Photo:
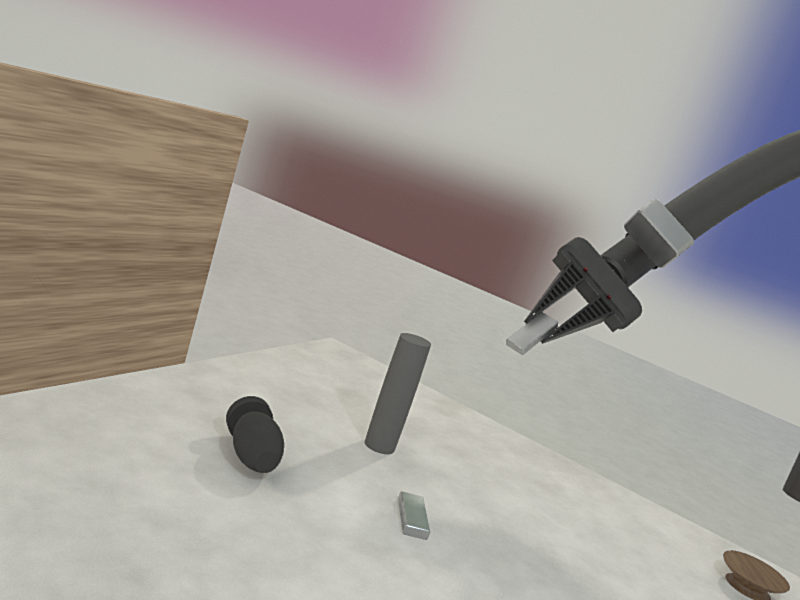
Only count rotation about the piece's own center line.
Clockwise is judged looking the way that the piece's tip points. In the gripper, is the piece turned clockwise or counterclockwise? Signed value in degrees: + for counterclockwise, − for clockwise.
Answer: -28
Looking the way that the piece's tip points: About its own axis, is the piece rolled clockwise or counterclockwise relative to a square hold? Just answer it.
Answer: Clockwise
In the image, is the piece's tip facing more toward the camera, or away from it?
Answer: Toward
